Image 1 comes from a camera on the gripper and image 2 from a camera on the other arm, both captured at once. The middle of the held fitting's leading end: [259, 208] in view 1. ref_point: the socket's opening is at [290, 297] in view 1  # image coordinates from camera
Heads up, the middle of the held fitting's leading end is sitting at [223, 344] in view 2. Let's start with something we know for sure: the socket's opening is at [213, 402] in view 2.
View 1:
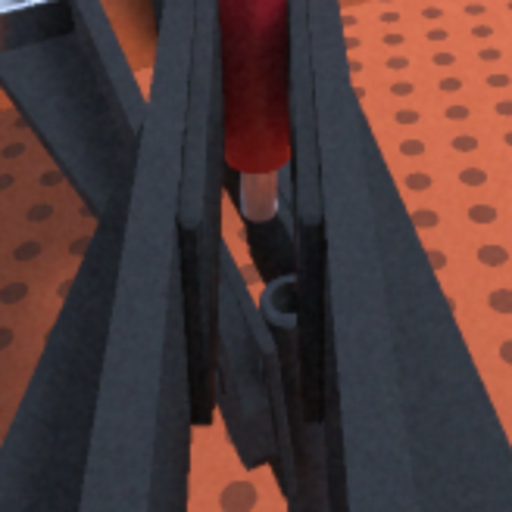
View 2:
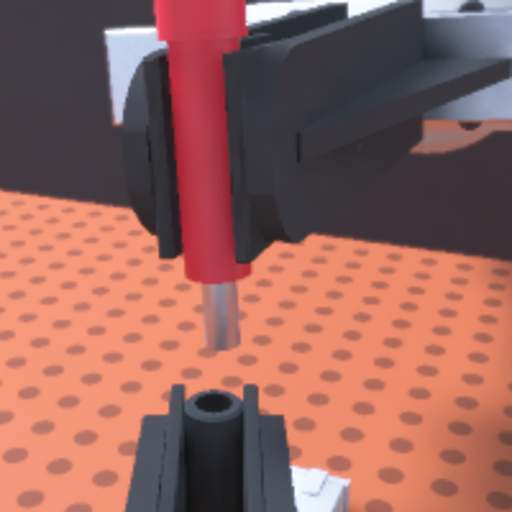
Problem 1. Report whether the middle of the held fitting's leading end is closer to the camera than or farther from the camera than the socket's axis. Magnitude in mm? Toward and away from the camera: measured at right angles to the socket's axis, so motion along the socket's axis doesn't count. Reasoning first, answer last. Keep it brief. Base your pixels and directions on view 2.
View 2: leading end at [223, 344], socket at [213, 402]
View 1: leading end at [259, 208], socket at [290, 297]
Let g be the gap along the axis, d the offset away from view 2's camera, and s the offset to the right in view 2
s ≈ 1.1 mm
In view 2 it looks 6.3 mm out along the axis: 0.86 g + 0.51 d = 6.3
In view 1 it looks 9.0 mm out along the axis: 0.7 g - 0.68 d - 0.21 s = 9.0
Solving: g = 9.5 mm, d = -3.7 mm
So: 3.7 mm closer

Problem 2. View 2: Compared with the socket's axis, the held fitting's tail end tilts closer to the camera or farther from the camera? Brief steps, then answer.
Leading end at [223, 344]
30 mm back along its center line: [204, 64]
If it were straight, that would be at [222, 66]
The difference has a component of 3.7 px farther from the camera
At about 1.58 px/mm, that's 3.7 / 1.58 = 2.3 mm
Its tail end leans asin(2.3 / 30) = 4° that way, so its leading end points closer to the camera
So: farther
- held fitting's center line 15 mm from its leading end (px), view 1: [255, 97]
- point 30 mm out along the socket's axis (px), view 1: [260, 63]
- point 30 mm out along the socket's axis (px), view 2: [212, 151]
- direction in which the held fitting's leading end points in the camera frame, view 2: [0.06, 0.96, 0.27]
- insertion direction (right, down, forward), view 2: [0.00, 0.94, 0.34]
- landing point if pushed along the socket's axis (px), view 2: [223, 420]
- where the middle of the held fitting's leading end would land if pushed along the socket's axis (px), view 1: [268, 277]

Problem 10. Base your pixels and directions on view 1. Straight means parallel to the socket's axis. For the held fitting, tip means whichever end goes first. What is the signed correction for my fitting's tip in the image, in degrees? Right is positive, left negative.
5°

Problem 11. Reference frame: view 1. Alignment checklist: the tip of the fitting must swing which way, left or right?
right
